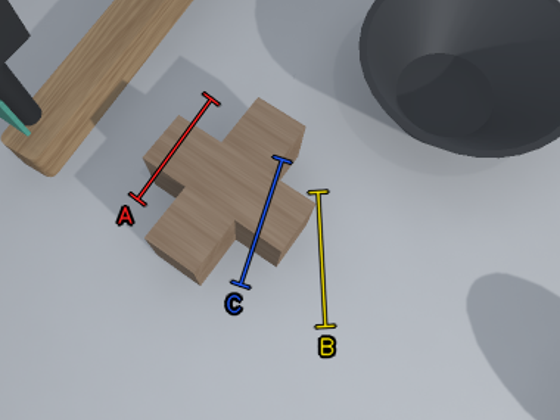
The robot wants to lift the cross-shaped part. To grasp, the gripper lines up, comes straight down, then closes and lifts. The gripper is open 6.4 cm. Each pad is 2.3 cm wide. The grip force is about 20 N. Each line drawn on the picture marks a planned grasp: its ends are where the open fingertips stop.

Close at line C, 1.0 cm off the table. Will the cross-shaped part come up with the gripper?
No
